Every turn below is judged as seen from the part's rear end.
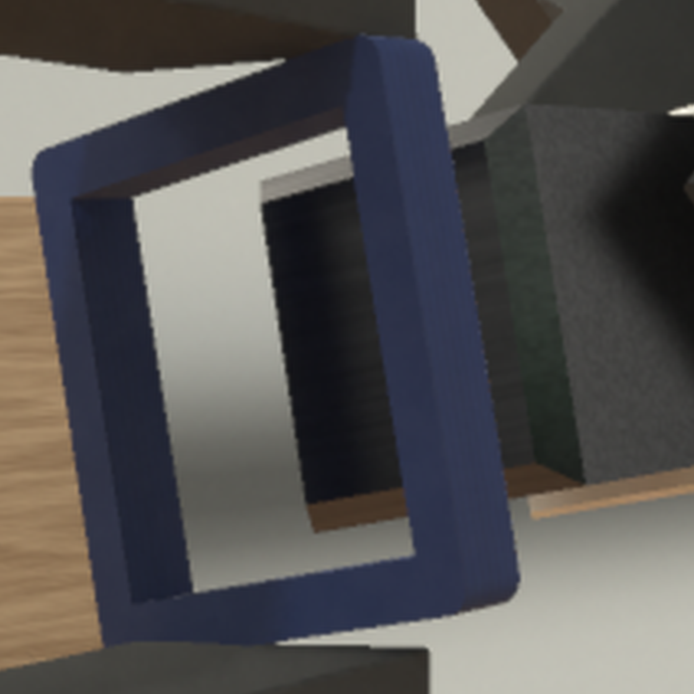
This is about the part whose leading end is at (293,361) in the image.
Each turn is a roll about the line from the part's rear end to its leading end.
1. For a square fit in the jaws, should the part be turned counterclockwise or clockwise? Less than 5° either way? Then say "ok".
clockwise
